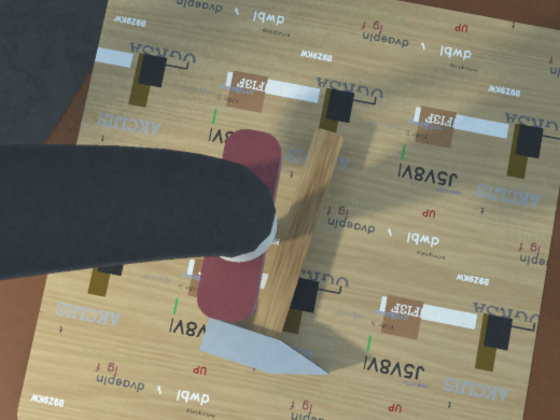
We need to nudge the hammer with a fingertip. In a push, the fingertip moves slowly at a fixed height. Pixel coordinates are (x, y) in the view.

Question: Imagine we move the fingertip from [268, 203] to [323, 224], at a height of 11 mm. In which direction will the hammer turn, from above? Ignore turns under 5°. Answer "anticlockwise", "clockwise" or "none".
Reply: clockwise
